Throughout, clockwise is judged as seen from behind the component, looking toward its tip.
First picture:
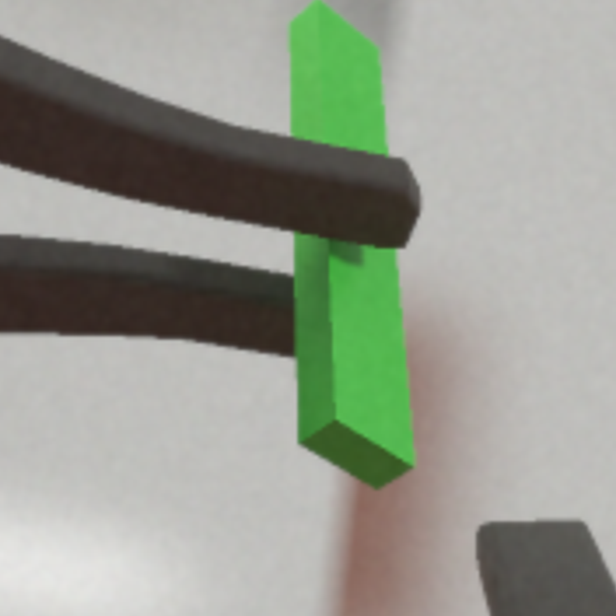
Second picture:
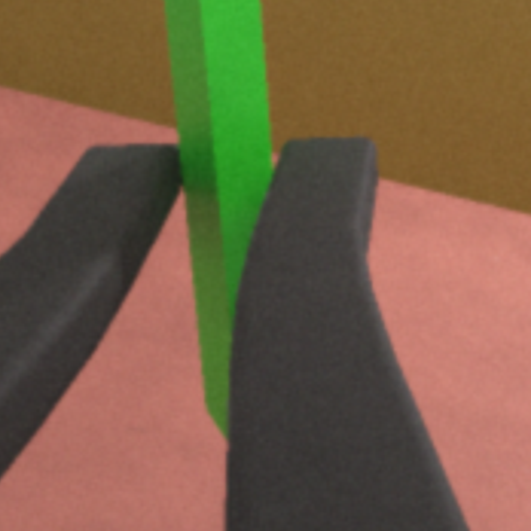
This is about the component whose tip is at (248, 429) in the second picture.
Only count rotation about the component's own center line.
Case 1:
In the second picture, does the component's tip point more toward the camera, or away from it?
away

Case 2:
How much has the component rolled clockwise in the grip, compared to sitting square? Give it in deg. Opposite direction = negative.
-29
